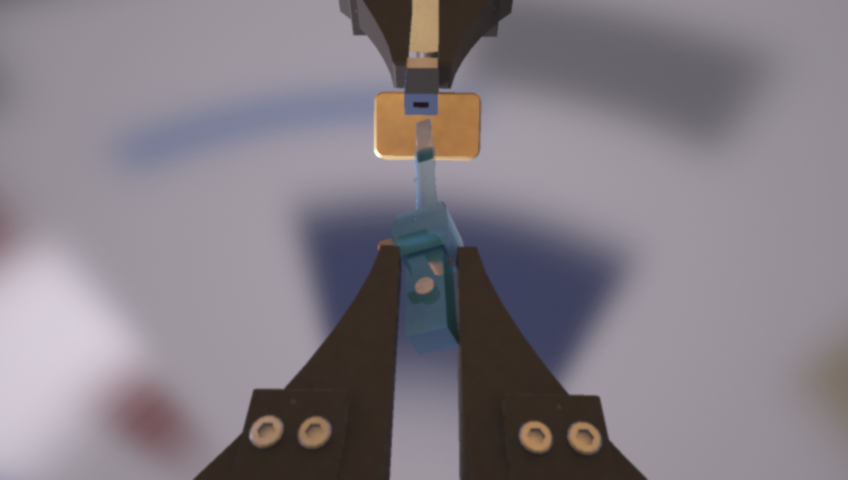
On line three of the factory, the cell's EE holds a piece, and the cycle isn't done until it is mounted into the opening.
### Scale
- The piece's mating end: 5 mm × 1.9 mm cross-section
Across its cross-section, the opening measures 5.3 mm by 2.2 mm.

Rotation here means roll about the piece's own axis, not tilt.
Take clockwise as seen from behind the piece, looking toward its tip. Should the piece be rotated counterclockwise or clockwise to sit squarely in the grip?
clockwise
